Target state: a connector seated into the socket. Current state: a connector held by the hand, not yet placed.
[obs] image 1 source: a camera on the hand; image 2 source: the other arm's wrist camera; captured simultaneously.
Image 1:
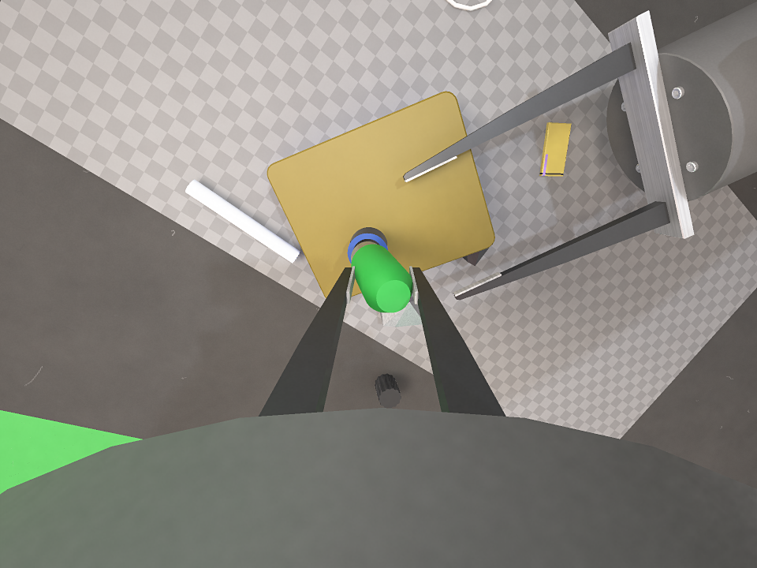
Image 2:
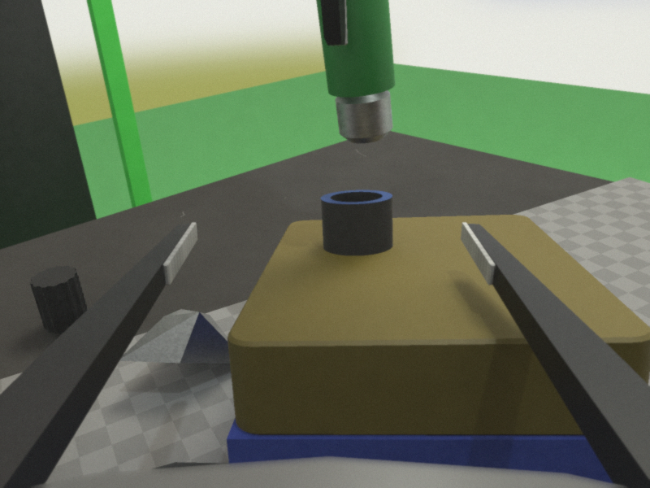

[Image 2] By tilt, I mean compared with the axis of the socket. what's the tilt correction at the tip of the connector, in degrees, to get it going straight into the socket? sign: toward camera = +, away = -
+12°
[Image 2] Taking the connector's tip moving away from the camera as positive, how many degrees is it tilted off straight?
12°
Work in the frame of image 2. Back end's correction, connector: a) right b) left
a
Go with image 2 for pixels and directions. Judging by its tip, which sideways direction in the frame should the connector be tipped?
Left
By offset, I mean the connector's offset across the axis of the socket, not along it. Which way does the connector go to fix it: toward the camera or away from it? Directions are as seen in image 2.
Away from the camera, 1.4 mm.
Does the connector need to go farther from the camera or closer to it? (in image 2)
Farther from the camera, by 1.4 mm.
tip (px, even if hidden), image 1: [366, 256]
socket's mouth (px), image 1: [367, 253]
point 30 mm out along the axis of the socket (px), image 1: [365, 272]
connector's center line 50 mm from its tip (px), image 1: [393, 296]
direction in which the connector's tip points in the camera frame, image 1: [-0.22, -0.33, 0.92]
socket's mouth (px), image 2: [356, 196]
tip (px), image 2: [366, 137]
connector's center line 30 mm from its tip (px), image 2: [355, 26]
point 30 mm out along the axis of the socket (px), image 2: [352, 91]
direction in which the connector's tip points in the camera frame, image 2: [0.13, 0.88, 0.46]
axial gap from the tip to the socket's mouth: 17.3 mm
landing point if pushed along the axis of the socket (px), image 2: [368, 197]
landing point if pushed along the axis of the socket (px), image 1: [367, 246]
